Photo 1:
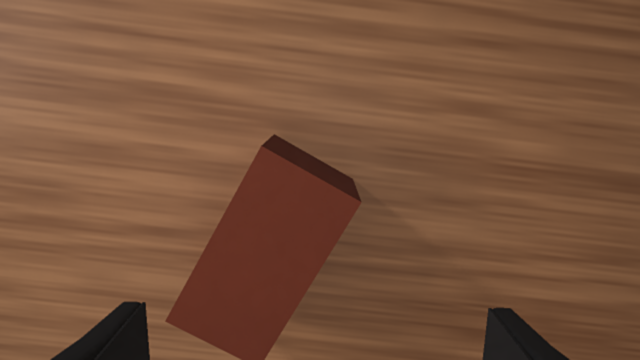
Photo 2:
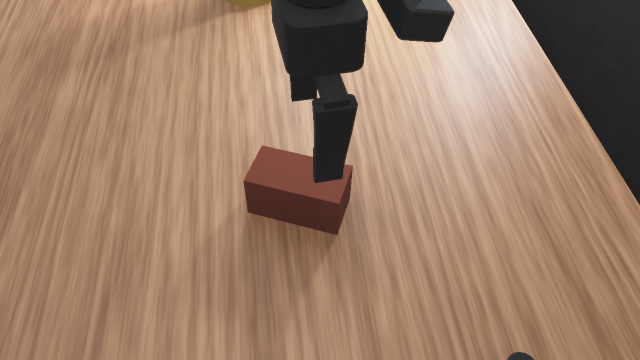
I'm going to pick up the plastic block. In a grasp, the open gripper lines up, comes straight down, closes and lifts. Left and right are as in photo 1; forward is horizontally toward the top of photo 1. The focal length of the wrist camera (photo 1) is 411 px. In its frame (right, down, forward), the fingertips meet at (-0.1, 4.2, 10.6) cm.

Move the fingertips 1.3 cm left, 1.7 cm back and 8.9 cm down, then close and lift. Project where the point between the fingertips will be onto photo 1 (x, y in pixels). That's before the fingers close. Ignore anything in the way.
(291, 264)

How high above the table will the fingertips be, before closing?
2.9 cm

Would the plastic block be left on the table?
Yes.

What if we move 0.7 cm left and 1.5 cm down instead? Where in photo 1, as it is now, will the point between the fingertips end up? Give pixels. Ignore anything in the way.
(293, 311)

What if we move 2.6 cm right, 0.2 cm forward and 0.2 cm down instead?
(417, 332)

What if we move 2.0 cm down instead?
(317, 303)

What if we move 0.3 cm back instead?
(316, 354)
